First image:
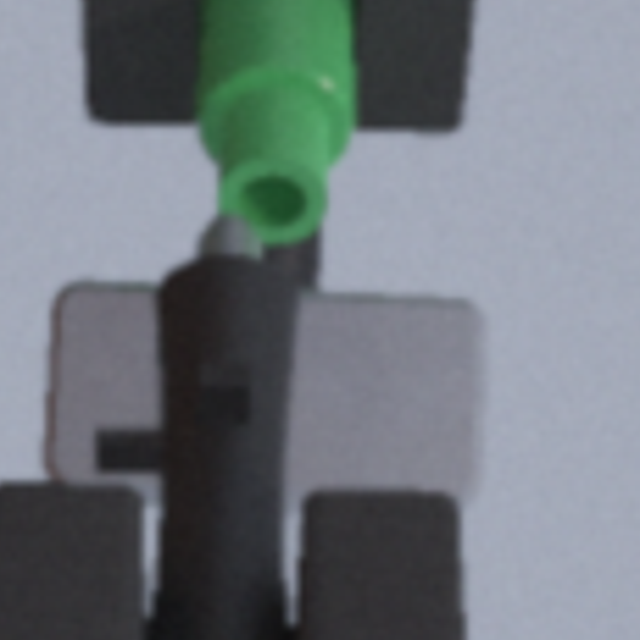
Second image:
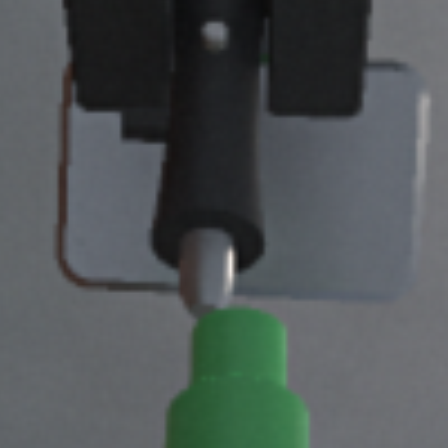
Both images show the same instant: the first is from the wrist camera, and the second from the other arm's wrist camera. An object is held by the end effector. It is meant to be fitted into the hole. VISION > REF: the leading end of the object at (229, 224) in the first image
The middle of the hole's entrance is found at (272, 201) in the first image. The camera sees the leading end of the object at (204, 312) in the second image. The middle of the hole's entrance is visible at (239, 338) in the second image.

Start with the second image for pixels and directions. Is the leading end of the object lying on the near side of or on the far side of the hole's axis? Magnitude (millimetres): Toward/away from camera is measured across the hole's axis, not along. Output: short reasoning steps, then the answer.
Tip at (204, 312), hole at (239, 338)
Gap along the axis ≈ 2.7 mm
Pushed straight in, it lands at (203, 341)
Its miss has a component of 4.0 px to the far side
Scale that way ≈ 8.87 px/mm
Offset = 4.0 / 8.87 = 0.5 mm
Final answer: 0.5 mm to the far side
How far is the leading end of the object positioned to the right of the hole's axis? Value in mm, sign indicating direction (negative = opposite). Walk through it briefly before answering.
Tip at (204, 312), hole at (239, 338)
Gap along the axis ≈ 2.7 mm
Pushed straight in, it lands at (203, 341)
Its miss has a component of 36.0 px left
Scale that way ≈ 13.93 px/mm
Offset = 36.0 / 13.93 = 2.6 mm
Final answer: -2.6
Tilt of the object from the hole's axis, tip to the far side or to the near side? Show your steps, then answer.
Tip at (204, 312)
20 mm back along its center line: (214, 99)
If it were straight, that would be at (211, 120)
The difference has a component of 21.9 px to the near side
At about 9.35 px/mm, that's 21.9 / 9.35 = 2.3 mm
Its rear end leans asin(2.3 / 20) = 7° that way, so its tip points to the far side
Final answer: Far side
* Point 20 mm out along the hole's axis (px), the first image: (266, 436)
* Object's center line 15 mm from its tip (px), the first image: (224, 421)
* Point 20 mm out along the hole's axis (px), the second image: (243, 141)
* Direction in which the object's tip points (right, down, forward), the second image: [-0.03, 0.86, -0.51]
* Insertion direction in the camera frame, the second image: [-0.02, 0.80, -0.60]
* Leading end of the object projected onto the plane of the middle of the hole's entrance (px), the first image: (230, 195)
